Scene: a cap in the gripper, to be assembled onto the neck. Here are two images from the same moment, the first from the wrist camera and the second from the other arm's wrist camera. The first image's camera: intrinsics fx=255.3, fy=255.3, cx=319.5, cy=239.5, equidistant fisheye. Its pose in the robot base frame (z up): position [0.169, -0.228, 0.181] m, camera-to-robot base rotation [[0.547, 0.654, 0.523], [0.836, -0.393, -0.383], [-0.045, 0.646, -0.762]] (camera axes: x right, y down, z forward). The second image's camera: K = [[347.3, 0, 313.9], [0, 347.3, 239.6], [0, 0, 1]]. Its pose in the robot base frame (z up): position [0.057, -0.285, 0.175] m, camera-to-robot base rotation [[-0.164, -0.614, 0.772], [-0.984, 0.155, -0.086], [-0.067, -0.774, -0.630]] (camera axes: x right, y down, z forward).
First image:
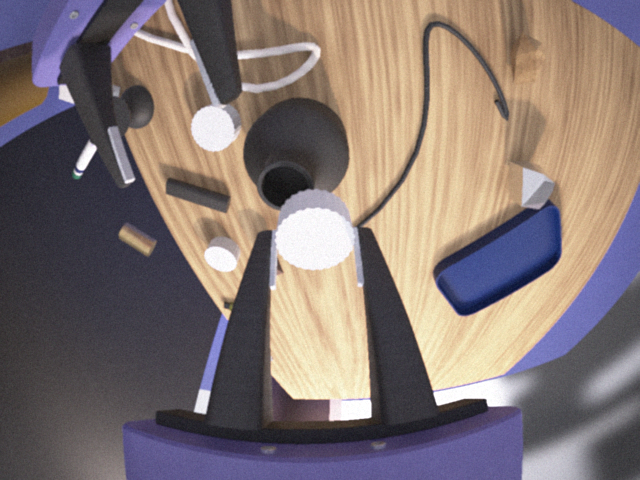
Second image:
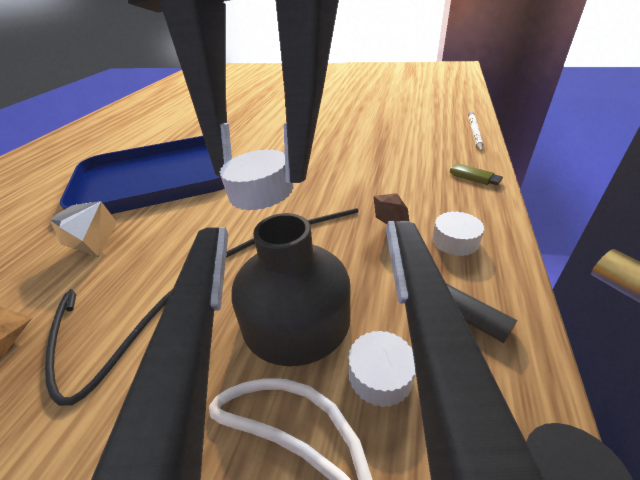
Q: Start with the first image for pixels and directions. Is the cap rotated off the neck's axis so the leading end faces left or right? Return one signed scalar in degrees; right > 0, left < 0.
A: -4
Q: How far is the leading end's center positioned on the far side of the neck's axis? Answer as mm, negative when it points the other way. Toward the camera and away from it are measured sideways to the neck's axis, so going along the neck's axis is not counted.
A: 7.0
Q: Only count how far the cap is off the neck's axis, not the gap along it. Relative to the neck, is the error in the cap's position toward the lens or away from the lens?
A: Away from the lens
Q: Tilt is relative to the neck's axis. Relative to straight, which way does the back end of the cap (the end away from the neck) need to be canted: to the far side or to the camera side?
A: Far side
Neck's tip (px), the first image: (284, 188)
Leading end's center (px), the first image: (314, 220)
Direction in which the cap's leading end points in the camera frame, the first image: [-0.04, -0.63, 0.77]
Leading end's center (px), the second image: (261, 191)
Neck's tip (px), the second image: (281, 229)
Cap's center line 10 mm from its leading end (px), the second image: (257, 176)
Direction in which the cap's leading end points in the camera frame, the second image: [0.15, 0.78, 0.61]
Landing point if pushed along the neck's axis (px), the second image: (265, 212)
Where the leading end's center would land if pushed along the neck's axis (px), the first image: (316, 205)
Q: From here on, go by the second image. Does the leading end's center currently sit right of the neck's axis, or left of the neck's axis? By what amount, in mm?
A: 7.6 mm left
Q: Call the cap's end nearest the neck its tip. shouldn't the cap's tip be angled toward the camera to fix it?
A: no
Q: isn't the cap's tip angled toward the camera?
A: yes
